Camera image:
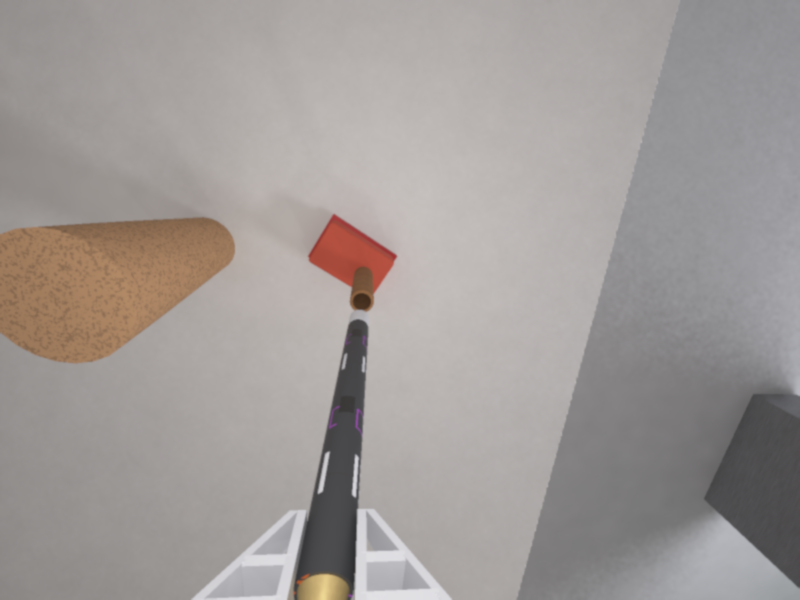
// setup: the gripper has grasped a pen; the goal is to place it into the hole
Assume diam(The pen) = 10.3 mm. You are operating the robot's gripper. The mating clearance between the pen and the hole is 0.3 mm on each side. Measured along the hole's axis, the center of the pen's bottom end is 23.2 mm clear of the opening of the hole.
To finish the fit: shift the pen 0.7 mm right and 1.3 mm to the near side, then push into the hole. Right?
Yes. It's already straight, so go ahead.
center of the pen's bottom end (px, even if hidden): [359, 318]
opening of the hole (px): [361, 301]
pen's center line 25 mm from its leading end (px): [356, 338]
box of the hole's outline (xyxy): [352, 292, 371, 310]
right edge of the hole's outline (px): [371, 302]
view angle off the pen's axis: 22°
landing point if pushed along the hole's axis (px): [360, 303]
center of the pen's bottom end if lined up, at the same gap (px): [361, 316]
